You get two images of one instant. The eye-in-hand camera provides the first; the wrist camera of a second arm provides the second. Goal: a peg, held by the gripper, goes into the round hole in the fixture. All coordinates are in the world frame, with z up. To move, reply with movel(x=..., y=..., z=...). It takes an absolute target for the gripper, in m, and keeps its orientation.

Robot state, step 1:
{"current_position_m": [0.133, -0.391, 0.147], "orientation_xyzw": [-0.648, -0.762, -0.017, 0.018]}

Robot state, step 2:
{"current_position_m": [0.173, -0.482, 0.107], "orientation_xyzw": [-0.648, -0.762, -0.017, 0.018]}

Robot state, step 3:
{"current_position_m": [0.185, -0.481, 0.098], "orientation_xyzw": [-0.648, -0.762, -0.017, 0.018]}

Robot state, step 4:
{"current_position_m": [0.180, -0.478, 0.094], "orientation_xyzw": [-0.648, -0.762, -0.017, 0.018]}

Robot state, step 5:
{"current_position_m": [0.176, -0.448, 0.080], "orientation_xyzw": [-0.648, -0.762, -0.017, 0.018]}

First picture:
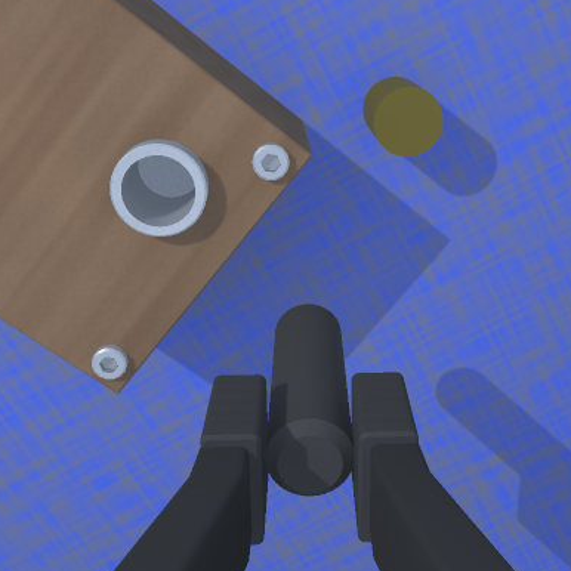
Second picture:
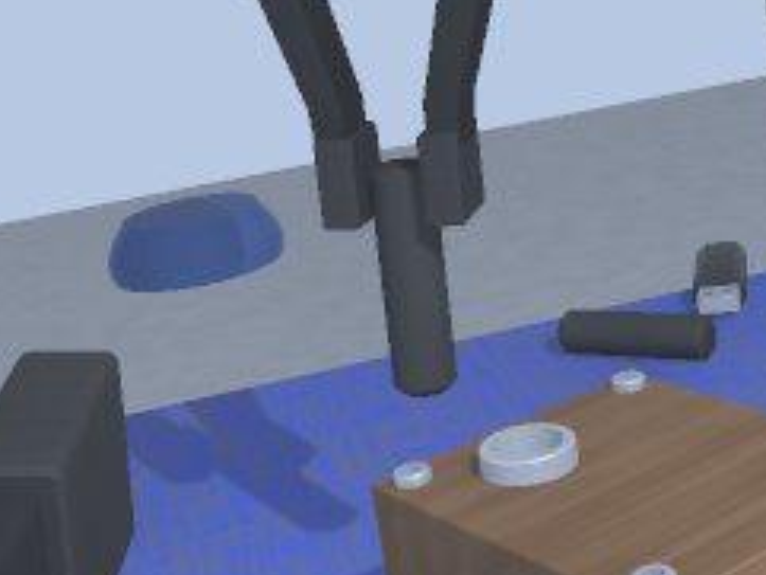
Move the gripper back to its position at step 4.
movel(x=0.180, y=-0.478, z=0.094)

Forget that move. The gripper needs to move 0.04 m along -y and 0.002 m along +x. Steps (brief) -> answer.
Now at [0.176, -0.448, 0.080]
Move by [0.002, -0.040, 0.000]
x: 0.176 + 0.002 = 0.178
y: -0.448 - 0.040 = -0.488
z: 0.080 + 0.000 = 0.080
Answer: movel(x=0.178, y=-0.488, z=0.080)
